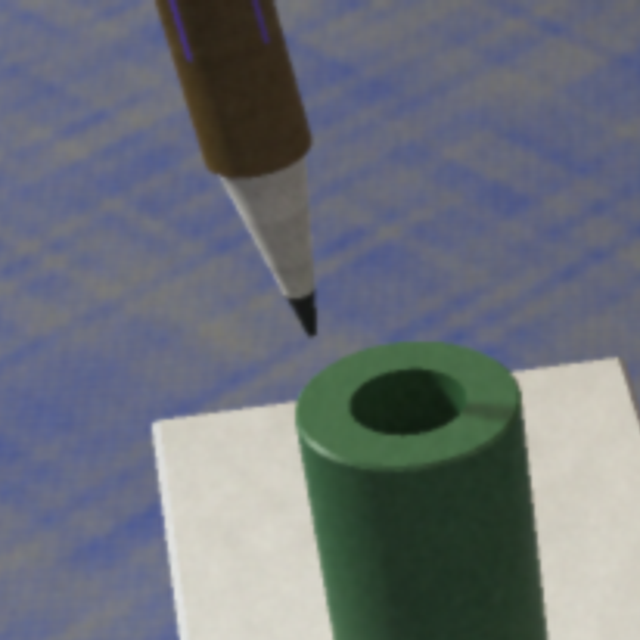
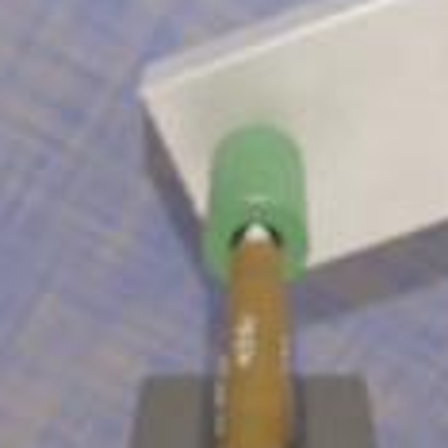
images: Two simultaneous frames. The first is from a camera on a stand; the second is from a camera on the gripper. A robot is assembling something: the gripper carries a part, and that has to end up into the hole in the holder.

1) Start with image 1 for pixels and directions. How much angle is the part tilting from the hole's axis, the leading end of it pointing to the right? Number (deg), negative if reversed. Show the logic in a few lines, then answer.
Leading end at [312, 333]
30 mm back along its center line: [227, 43]
If it were straight, that would be at [264, 44]
The difference has a component of 37.0 px to the left
At about 11.24 px/mm, that's 37.0 / 11.24 = 3.3 mm
Its tail end leans asin(3.3 / 30) = 6° that way, so its leading end points to the right
Final answer: 6

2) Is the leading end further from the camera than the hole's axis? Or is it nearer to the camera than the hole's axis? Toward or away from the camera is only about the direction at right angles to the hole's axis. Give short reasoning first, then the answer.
Image 1: leading end at [312, 333], hole at [408, 401]
Image 2: leading end at [256, 224], hole at [256, 246]
Let g be the gap along the axis, d the offset away from image 1's camera, and s the offset to the right in image 1
s ≈ -8.2 mm
In image 1 it looks 7.3 mm out along the axis: 0.84 g + 0.55 d + 0.01 s = 7.3
In image 2 it looks 0.0 mm across the axis (right is positive): 0.93 d + 0.36 s = 0.0
Solving: g = 6.7 mm, d = 3.2 mm
Final answer: Further

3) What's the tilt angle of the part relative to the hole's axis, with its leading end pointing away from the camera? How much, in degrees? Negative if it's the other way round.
-2

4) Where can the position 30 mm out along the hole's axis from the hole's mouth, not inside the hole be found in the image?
[368, 121]

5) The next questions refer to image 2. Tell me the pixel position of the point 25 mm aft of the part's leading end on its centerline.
[256, 274]

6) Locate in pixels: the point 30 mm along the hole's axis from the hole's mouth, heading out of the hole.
[255, 325]

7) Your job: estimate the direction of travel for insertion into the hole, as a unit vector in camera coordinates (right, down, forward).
[0.00, -0.52, 0.85]

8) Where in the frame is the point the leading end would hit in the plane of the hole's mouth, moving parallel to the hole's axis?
[257, 208]

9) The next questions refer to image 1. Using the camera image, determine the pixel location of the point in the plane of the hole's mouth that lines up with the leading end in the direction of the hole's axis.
[322, 393]
